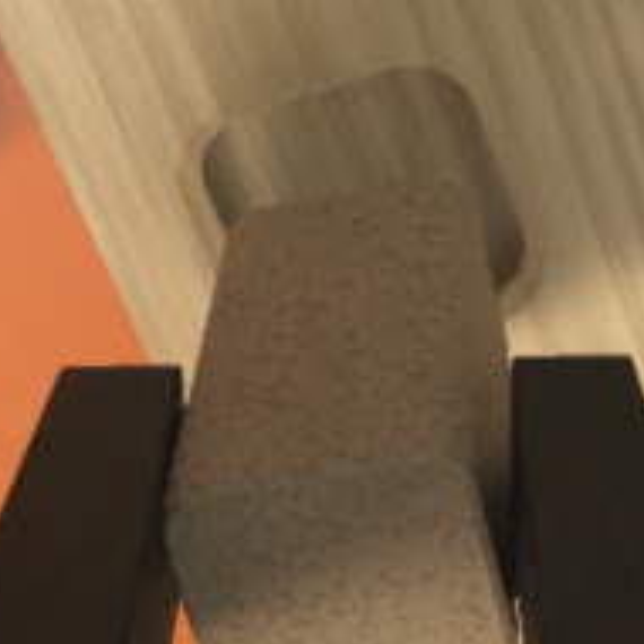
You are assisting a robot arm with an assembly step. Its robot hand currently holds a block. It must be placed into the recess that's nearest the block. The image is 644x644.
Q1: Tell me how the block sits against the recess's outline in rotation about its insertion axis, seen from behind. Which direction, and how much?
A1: Clockwise, 6 degrees

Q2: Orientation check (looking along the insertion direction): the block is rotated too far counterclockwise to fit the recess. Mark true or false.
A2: False

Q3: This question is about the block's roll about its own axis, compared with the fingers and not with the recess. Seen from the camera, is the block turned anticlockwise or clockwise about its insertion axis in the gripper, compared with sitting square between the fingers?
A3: Anticlockwise

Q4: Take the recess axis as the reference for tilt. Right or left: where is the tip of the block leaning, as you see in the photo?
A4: right

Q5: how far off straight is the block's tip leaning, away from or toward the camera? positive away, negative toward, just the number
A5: -2°

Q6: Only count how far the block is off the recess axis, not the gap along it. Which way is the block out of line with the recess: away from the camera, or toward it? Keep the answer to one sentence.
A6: It is out of line away from the camera.

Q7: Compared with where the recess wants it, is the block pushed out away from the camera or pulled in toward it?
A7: Pushed out

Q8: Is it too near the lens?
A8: No
